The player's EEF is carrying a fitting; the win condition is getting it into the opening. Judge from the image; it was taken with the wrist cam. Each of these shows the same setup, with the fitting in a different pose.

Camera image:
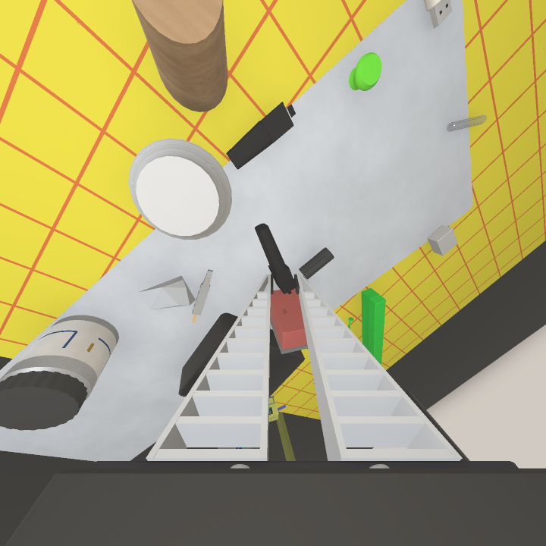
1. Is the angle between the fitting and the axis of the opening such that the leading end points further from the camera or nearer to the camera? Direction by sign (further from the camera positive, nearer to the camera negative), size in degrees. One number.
6.7

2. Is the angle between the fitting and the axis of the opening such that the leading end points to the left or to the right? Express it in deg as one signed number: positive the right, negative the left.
20.0
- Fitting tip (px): [288, 291]
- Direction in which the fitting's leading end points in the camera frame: [0.35, 0.77, 0.53]

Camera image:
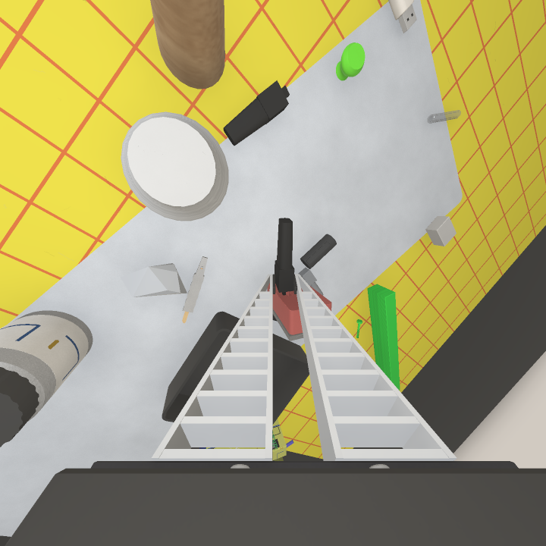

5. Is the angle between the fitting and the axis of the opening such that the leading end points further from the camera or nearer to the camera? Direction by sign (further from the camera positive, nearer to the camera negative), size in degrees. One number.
10.6

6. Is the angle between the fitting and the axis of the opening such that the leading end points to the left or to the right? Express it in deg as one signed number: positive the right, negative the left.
-2.2
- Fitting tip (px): [283, 292]
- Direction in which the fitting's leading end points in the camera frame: [0.00, 0.87, 0.49]

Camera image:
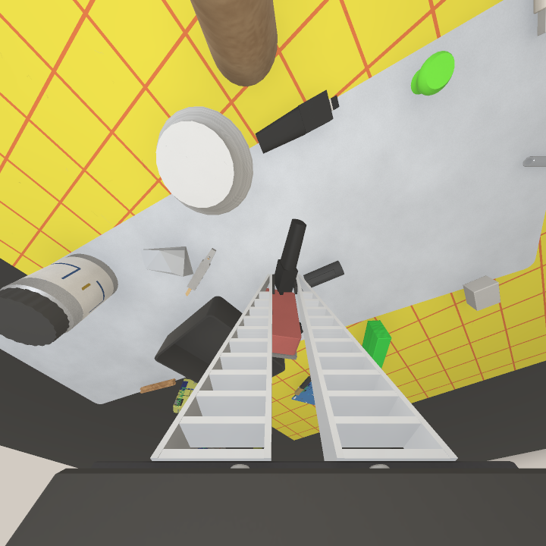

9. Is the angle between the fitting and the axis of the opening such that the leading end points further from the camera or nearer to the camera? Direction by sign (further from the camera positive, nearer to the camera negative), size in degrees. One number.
0.0

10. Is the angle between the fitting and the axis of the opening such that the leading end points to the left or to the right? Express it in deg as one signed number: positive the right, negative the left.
-0.1
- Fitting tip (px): [280, 292]
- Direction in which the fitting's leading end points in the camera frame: [-0.19, 0.85, 0.49]

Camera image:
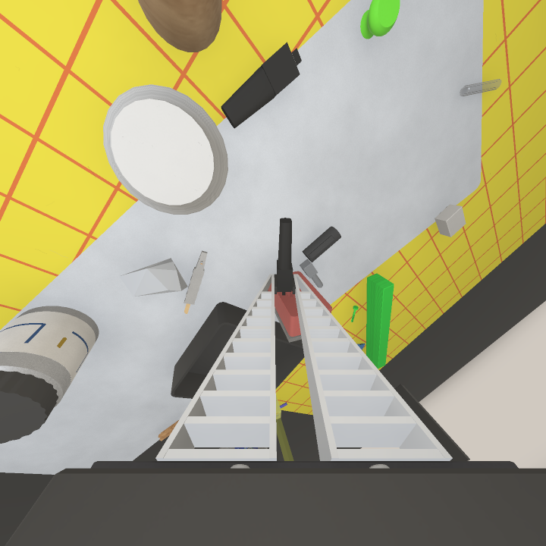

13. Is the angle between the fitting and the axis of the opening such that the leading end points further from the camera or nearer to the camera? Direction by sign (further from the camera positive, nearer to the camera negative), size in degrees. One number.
0.0

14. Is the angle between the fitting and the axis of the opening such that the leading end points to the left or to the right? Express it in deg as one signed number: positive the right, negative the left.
0.0
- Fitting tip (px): [283, 292]
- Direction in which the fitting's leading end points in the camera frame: [0.00, 0.87, 0.49]

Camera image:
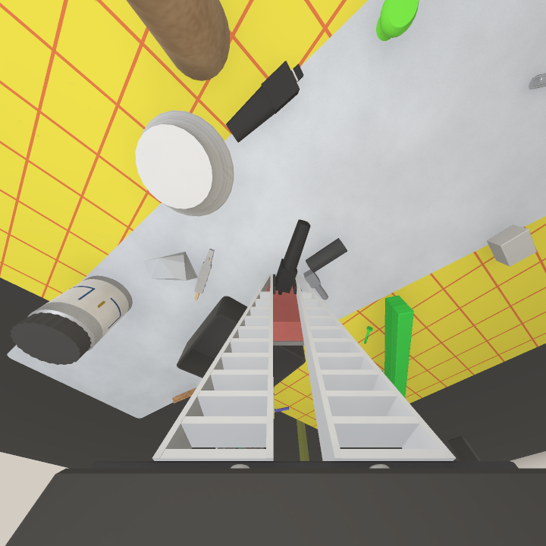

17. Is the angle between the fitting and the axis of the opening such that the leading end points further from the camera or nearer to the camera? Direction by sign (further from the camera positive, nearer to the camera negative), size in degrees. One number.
-0.5

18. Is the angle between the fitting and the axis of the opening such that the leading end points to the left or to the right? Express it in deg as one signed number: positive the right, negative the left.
-15.4
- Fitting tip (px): [279, 292]
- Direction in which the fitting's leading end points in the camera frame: [-0.27, 0.84, 0.47]

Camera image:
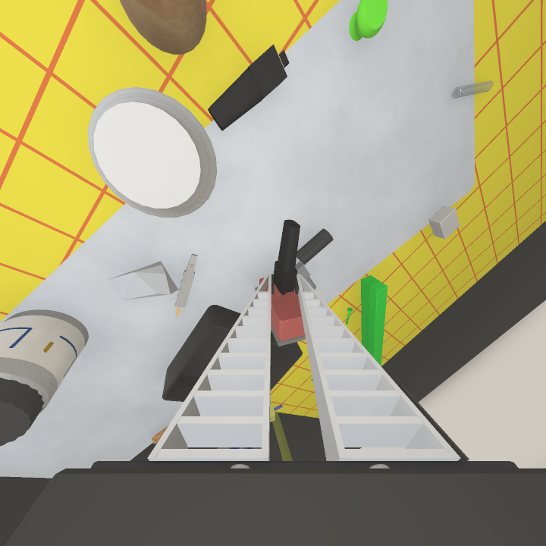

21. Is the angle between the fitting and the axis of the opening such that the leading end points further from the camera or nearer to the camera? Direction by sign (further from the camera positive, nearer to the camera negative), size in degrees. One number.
5.3

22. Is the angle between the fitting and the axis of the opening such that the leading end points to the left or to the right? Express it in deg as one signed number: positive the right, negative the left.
-5.0
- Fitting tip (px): [282, 292]
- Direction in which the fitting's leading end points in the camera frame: [-0.08, 0.82, 0.57]

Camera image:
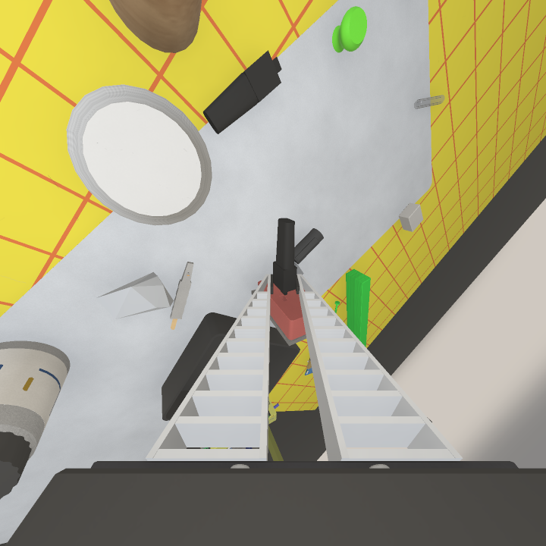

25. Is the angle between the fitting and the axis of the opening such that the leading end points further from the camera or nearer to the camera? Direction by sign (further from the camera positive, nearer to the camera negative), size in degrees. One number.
0.0

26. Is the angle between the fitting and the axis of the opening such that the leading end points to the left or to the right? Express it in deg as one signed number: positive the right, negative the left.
0.0
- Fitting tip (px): [283, 292]
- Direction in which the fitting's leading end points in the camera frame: [0.00, 0.87, 0.49]

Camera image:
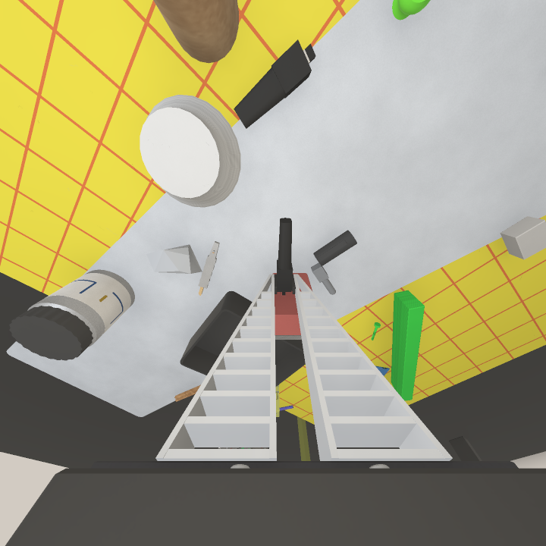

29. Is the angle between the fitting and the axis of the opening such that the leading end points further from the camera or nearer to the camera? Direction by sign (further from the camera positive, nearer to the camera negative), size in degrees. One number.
0.0

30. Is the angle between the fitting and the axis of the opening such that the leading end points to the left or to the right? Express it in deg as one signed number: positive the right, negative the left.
0.0
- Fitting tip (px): [283, 292]
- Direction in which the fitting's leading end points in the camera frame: [0.00, 0.87, 0.49]
